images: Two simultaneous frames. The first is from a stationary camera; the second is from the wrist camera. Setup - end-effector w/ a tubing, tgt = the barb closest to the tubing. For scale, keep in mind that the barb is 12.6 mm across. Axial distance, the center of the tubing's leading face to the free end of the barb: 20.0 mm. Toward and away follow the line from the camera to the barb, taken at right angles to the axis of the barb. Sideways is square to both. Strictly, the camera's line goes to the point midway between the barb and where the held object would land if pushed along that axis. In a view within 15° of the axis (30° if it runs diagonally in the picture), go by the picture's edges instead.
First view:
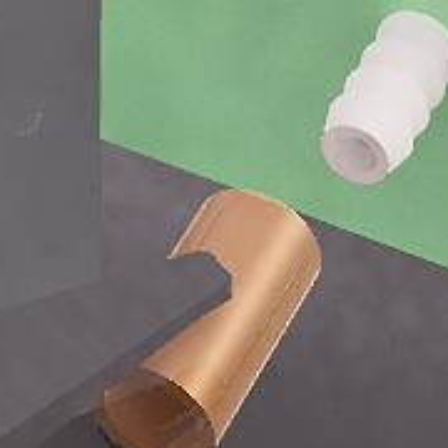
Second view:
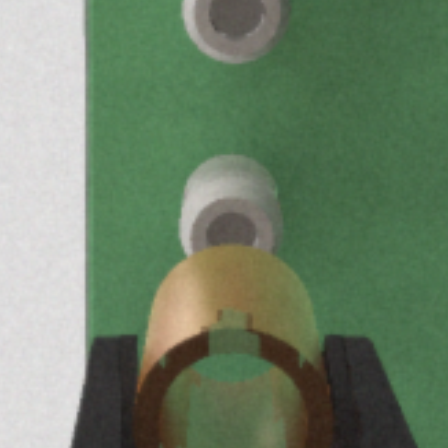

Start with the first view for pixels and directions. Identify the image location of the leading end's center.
(260, 240)

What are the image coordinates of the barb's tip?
(355, 155)

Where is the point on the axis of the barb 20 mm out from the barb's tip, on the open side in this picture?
(296, 253)

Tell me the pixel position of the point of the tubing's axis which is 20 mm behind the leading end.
(196, 343)

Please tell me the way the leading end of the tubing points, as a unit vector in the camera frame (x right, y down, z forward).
[0.39, -0.76, 0.52]

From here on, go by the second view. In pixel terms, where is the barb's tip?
(231, 238)

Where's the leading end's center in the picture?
(231, 324)

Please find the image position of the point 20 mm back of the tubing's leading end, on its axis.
(232, 379)

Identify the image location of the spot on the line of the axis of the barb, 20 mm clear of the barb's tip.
(232, 277)

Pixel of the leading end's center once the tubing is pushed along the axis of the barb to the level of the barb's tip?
(230, 280)

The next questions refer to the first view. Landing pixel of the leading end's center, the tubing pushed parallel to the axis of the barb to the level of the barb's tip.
(320, 142)

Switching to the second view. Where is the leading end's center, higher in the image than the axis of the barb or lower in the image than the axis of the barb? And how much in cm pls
0.5 cm lower
